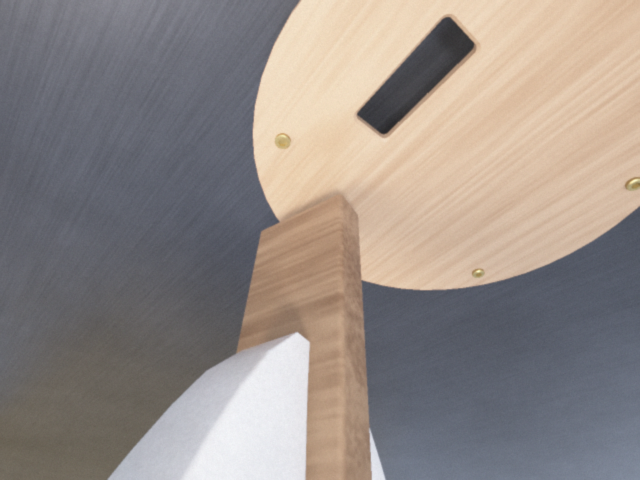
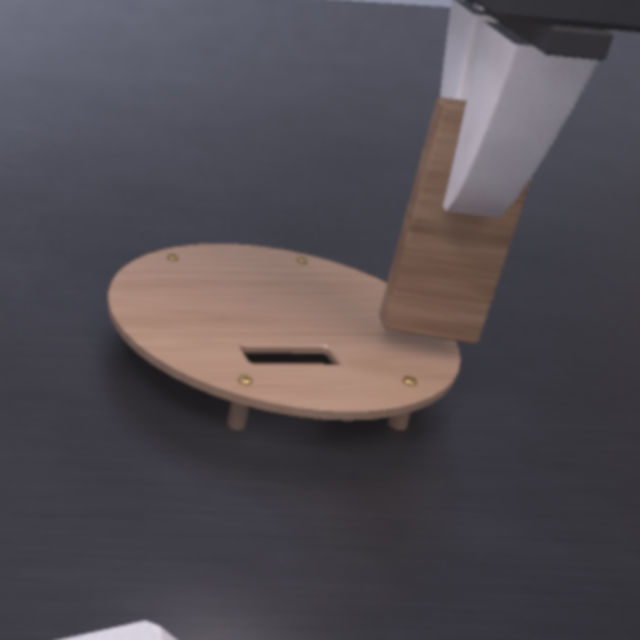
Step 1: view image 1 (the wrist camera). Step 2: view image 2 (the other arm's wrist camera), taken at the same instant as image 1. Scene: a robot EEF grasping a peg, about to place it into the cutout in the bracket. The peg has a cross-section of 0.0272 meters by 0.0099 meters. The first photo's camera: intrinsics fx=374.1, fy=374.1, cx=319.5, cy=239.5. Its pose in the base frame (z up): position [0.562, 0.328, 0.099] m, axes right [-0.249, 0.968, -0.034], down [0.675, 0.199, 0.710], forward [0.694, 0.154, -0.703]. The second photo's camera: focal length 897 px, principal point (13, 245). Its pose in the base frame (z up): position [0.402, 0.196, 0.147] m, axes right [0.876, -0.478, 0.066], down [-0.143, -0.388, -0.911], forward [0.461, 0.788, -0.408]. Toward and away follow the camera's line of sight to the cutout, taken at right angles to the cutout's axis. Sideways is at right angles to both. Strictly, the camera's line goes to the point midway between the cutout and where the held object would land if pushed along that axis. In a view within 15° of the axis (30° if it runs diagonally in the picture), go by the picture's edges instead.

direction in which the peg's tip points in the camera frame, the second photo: [-0.08, 0.91, 0.40]
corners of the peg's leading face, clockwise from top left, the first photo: (264, 230), (339, 194), (354, 214), (281, 246)
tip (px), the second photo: (426, 330)
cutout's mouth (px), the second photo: (289, 353)
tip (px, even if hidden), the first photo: (308, 222)
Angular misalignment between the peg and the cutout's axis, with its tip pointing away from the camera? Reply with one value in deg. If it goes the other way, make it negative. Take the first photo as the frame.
-0.6
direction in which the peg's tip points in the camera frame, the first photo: [0.04, -0.72, 0.70]
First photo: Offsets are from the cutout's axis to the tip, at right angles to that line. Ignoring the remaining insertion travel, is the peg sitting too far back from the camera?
Yes.
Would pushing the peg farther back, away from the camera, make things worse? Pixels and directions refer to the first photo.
Yes
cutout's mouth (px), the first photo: (412, 85)
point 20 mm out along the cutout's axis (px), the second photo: (303, 294)
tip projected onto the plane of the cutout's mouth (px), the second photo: (421, 349)
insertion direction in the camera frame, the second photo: [-0.07, 0.91, 0.41]
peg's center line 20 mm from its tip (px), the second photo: (444, 270)
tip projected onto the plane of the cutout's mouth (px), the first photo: (309, 206)
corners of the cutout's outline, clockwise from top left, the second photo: (239, 344), (327, 345), (341, 363), (250, 362)
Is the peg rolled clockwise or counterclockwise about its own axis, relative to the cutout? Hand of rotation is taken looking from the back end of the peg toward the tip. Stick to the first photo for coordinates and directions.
clockwise
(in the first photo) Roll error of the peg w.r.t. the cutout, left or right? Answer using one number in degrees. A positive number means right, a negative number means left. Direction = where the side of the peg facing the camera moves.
18.9
